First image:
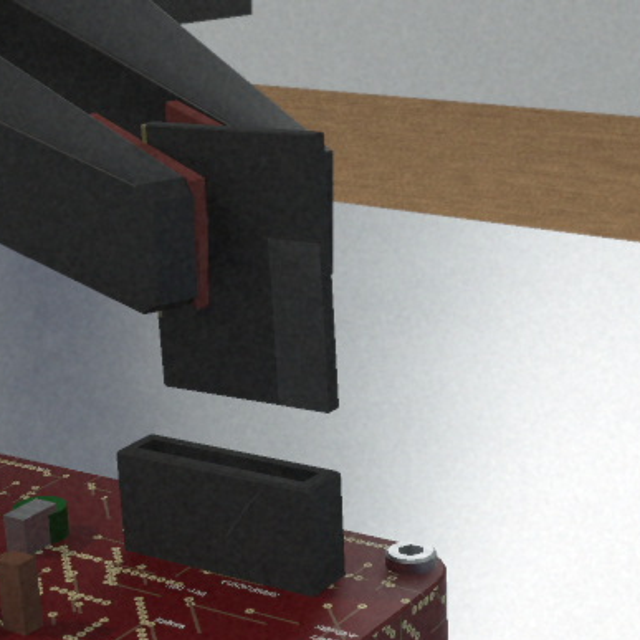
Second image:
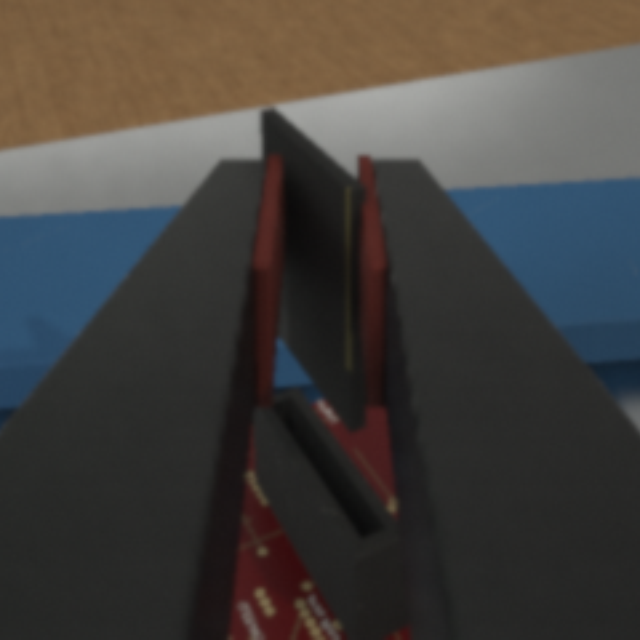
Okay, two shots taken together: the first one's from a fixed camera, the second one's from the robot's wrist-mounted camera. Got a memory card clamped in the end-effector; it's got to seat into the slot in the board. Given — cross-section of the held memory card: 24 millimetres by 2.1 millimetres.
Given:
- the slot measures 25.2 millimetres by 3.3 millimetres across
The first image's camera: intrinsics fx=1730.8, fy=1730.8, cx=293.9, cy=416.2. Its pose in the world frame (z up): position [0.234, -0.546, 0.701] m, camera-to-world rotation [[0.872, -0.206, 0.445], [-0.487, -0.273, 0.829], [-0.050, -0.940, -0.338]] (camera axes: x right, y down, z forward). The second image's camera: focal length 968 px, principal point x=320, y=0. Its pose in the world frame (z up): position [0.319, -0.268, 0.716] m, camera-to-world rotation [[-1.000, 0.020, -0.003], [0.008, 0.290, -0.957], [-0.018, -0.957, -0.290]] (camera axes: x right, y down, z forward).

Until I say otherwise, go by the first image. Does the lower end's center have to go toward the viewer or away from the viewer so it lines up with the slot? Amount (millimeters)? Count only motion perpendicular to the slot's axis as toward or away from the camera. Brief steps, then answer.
The first image: lower end at x=249, y=397, slot at x=225, y=459
The second image: lower end at x=312, y=371, slot at x=323, y=461
Let g be the gap along the axis, d the offset away from the first image's camera, and s the offset to the right in the first image
s ≈ 3.3 mm
In the first image it looks 7.2 mm out along the axis: 0.93 g + 0.36 d = 7.2
In the second image it looks 10.4 mm out along the axis: 0.74 g - 0.6 d + 0.3 s = 10.4
Solving: g = 9.3 mm, d = -4.2 mm
Final answer: Away, 4.2 mm

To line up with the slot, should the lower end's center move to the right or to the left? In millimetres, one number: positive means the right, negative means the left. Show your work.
Lower end at x=249, y=397, slot at x=225, y=459
Gap along the axis ≈ 9.3 mm
Pushed straight in, it lands at x=253, y=470
Its miss has a component of 27.5 px to the right
Scale that way ≈ 8.26 px/mm
Offset = 27.5 / 8.26 = 3.3 mm
Final answer: -3.3

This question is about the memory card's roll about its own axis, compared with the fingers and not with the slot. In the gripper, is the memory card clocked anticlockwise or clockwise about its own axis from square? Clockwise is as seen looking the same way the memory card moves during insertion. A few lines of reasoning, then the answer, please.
Across its lower end, its midline runs from x=169, y=384 to x=334, y=411
Square in the fingers, that would run from x=205, y=372 to x=298, y=424
So it's rolled about 27° anticlockwise
Final answer: Anticlockwise
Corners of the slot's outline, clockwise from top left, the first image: x=136, y=447, x=153, y=439, x=319, y=472, x=303, y=482
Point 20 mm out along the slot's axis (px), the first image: x=214, y=302
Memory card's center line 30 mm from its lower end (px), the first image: x=230, y=145
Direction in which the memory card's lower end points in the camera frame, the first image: [0.06, 0.94, 0.33]
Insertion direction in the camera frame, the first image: [0.05, 0.94, 0.34]
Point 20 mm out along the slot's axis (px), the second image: x=320, y=324
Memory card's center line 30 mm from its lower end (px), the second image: x=308, y=159
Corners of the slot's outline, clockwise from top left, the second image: x=269, y=404, x=291, y=396, x=386, y=528, x=361, y=539
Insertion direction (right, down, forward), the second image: [0.02, 0.96, 0.29]
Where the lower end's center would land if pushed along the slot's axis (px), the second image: x=314, y=431
